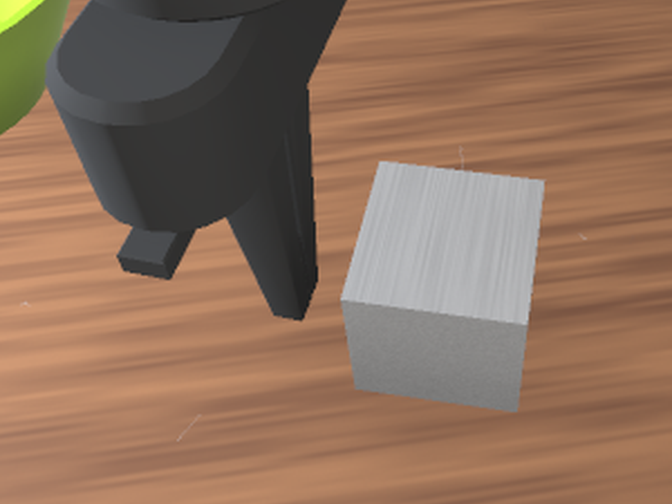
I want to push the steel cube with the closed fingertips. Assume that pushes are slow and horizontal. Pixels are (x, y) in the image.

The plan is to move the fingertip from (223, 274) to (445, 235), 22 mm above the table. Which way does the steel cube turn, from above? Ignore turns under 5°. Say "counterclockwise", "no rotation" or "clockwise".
clockwise
